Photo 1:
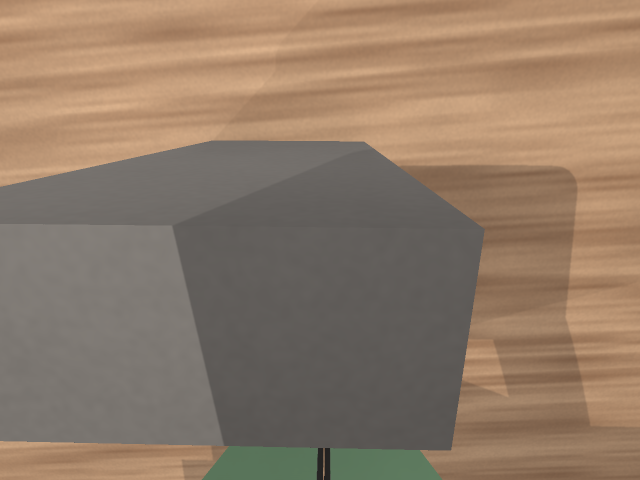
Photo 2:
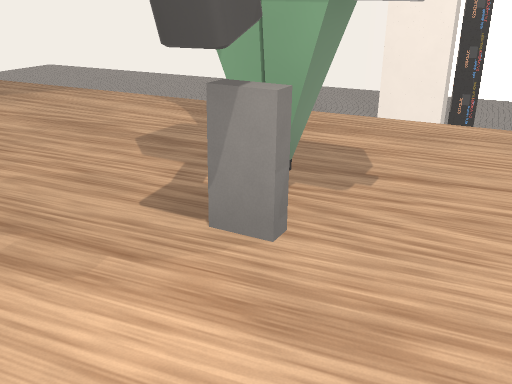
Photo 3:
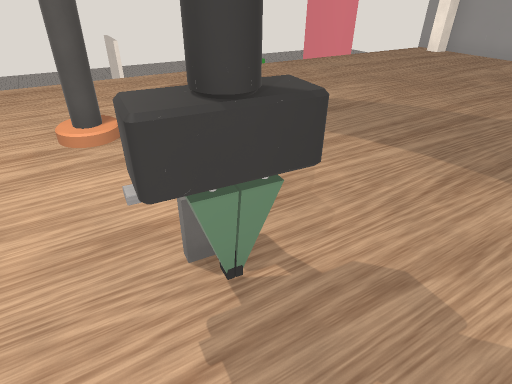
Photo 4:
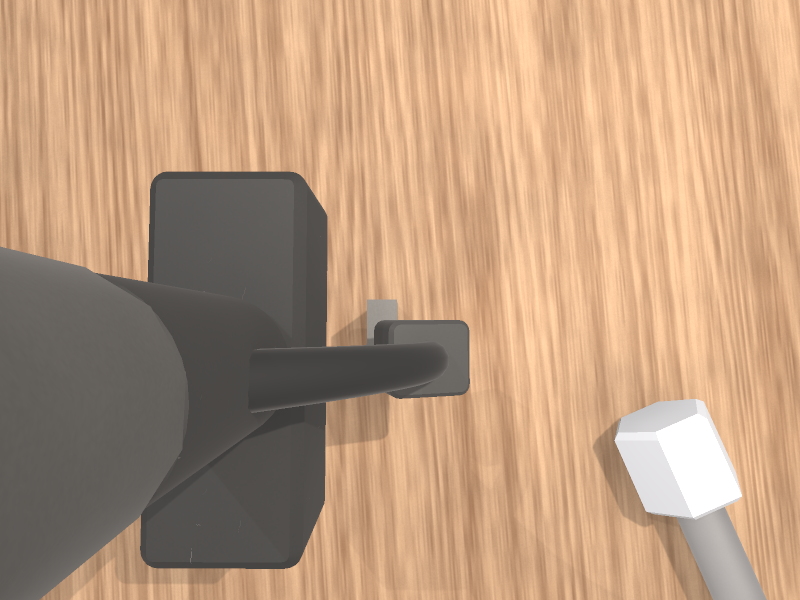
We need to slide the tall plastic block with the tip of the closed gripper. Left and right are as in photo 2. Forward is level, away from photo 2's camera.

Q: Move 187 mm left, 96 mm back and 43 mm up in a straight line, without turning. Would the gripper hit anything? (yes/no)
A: yes
